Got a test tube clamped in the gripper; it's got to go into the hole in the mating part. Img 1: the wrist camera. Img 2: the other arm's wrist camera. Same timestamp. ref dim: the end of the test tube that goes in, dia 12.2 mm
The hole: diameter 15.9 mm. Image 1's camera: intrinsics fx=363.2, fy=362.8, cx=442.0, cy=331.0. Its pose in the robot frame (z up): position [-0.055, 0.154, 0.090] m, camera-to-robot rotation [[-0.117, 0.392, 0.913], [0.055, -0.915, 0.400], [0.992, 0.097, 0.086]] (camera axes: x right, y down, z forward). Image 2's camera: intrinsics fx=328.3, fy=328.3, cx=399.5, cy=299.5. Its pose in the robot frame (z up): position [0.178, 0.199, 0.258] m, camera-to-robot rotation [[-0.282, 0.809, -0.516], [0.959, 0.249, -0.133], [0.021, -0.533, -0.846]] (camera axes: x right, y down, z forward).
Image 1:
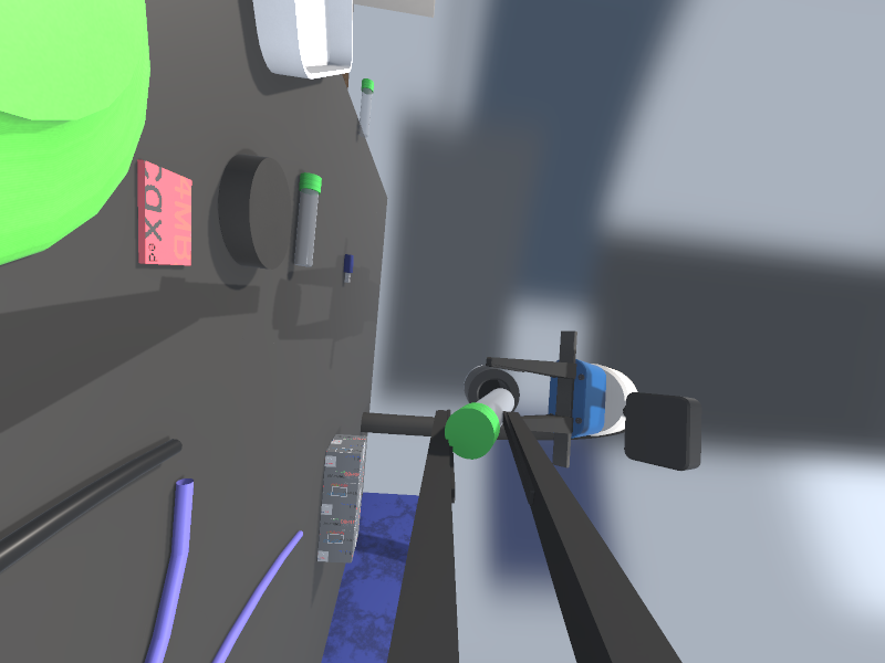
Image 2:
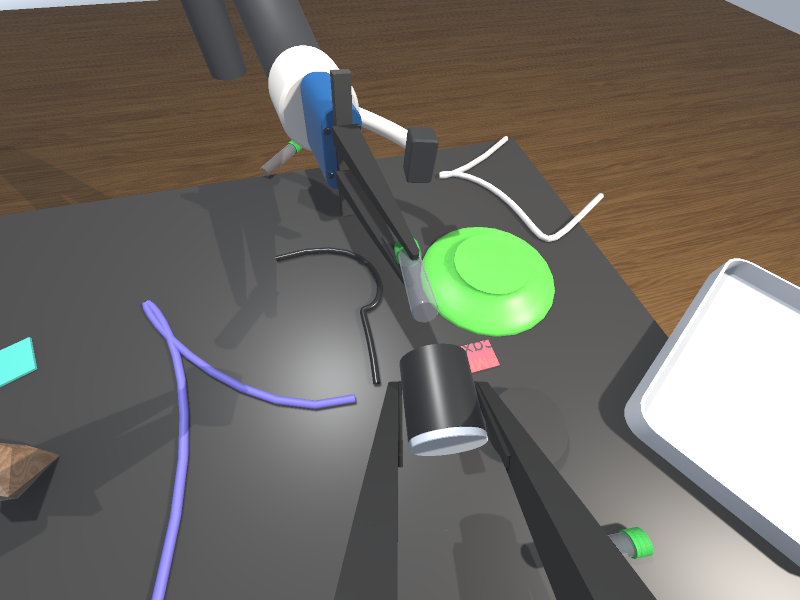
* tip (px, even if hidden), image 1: (501, 401)
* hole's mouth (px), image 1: (493, 394)
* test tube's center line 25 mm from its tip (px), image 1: (491, 410)
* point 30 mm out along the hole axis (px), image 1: (504, 405)
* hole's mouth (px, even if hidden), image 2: (433, 360)
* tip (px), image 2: (425, 312)
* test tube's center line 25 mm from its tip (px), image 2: (416, 282)
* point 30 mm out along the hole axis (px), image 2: (422, 299)
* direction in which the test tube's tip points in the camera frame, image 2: [0.11, 0.57, -0.81]
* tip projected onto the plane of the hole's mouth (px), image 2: (434, 360)
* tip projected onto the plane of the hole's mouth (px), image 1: (493, 394)
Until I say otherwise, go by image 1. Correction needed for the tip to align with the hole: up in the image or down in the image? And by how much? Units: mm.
0.5 mm down
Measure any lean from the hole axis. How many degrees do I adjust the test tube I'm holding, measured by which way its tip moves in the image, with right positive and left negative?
-18°
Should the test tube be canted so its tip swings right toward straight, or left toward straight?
Left
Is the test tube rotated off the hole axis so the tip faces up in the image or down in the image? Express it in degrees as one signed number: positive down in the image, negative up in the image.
1
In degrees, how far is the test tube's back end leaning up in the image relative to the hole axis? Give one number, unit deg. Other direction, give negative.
1
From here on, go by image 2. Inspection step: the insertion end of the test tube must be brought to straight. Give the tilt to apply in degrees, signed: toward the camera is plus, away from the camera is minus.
-18°
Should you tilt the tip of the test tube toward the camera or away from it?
away
